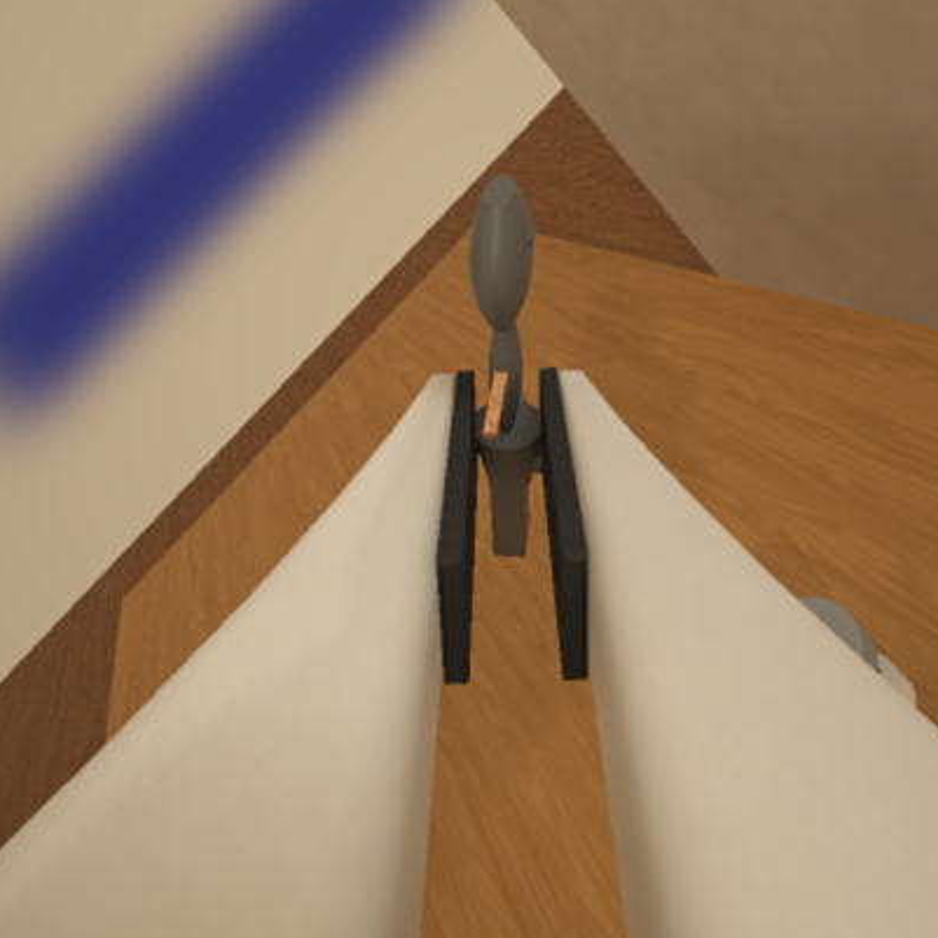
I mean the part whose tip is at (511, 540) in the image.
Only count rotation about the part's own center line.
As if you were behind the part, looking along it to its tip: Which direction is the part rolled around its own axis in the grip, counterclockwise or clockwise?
Clockwise

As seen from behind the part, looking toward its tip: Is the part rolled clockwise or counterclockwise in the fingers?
Clockwise

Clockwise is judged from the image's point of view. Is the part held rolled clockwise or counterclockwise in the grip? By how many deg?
Clockwise, 7 degrees
